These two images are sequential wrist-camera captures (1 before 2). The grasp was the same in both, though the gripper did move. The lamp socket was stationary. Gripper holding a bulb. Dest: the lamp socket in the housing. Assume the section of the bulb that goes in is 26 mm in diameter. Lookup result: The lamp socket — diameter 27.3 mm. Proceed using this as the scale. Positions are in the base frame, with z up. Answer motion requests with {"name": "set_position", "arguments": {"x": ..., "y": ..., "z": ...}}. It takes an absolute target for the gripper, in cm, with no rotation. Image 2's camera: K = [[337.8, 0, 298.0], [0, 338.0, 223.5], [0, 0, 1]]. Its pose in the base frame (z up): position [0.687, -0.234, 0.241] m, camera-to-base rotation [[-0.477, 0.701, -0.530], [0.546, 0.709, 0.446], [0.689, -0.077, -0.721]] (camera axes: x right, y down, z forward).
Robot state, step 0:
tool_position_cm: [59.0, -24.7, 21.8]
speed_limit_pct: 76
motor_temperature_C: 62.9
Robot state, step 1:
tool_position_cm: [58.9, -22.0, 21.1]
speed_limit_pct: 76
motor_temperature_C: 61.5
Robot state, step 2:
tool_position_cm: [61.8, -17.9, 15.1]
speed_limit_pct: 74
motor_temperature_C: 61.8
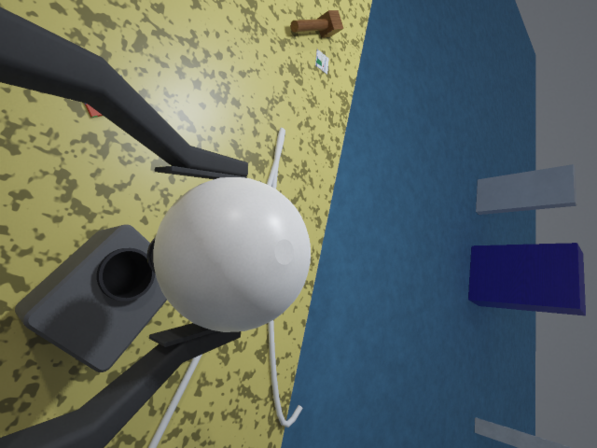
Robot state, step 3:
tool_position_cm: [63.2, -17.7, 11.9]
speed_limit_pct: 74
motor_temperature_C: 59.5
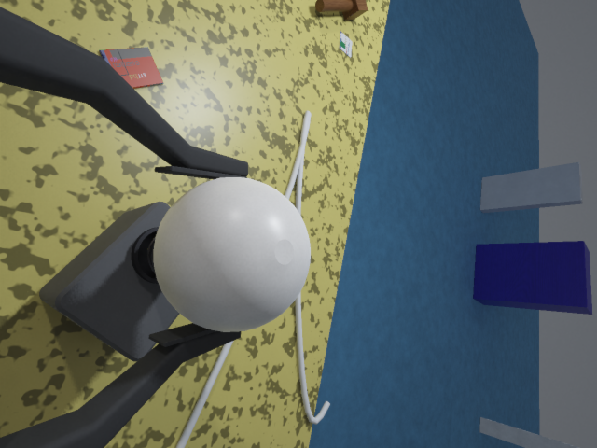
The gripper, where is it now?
[63.2, -17.7, 11.9]
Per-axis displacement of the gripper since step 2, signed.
[1.4, 0.2, -3.2]
